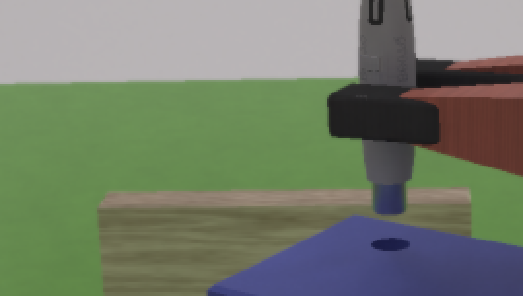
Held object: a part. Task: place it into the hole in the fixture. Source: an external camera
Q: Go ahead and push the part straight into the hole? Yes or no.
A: Yes. It's lined up and straight, so slide it straight in.
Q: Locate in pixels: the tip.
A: (390, 210)
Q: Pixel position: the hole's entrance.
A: (391, 244)
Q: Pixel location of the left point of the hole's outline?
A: (371, 244)
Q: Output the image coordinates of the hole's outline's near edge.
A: (391, 251)
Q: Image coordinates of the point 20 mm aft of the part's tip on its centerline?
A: (387, 98)
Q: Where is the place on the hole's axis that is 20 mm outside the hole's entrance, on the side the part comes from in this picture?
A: (388, 134)
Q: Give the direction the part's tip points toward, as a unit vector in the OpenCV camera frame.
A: [0.03, 0.96, 0.27]
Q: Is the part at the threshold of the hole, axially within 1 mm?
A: No
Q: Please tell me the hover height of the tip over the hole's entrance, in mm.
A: 6.4
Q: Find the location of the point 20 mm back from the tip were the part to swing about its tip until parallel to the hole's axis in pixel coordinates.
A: (387, 98)
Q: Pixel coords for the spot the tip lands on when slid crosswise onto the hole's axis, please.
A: (390, 210)
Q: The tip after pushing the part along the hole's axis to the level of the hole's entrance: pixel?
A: (390, 244)
